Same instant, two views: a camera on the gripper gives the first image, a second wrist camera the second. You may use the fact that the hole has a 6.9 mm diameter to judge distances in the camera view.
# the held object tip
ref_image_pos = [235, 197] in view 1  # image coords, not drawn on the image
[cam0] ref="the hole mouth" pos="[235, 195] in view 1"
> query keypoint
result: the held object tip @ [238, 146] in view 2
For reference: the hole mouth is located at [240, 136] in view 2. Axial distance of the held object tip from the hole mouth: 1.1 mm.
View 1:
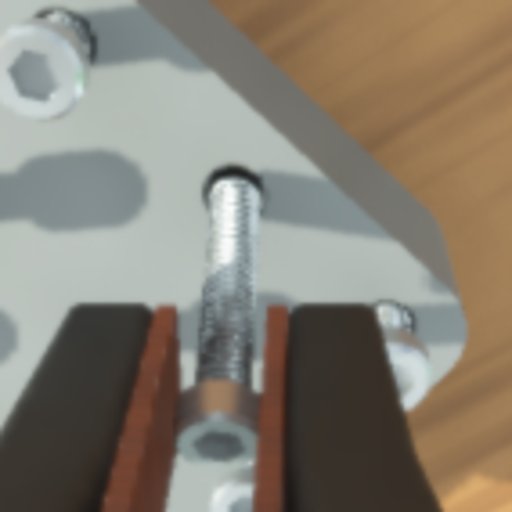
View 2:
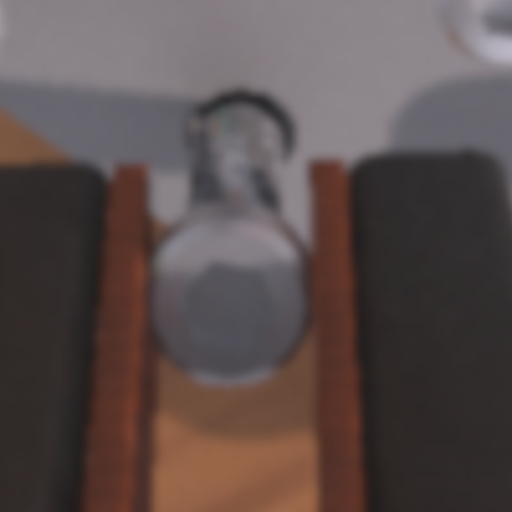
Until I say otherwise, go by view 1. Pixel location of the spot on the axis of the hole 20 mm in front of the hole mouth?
[224, 262]
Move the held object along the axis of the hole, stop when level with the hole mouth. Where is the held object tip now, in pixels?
[236, 194]
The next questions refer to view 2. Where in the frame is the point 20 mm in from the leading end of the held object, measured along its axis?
[233, 224]
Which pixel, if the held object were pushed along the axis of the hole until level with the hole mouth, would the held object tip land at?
[239, 137]
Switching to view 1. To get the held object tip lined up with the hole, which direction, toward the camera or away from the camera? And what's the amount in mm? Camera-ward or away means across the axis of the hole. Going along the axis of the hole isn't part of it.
0.1 mm away
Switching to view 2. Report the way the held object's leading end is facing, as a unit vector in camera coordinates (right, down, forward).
[-0.02, -0.24, 0.97]
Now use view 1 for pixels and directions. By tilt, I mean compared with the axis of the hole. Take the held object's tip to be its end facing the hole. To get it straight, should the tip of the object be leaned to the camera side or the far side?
Lean it 20° to the far side.
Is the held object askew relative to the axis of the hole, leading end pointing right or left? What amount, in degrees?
4° left
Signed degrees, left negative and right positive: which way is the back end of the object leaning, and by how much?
+4°
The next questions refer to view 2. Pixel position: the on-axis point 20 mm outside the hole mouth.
[238, 317]
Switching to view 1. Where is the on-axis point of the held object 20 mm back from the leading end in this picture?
[227, 322]
